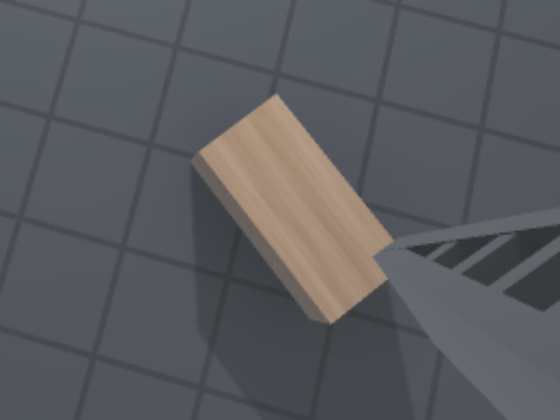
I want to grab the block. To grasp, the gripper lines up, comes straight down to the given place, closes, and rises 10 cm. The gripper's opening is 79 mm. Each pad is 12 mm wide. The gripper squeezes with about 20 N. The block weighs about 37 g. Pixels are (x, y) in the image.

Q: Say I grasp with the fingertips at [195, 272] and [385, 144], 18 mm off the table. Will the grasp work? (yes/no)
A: yes
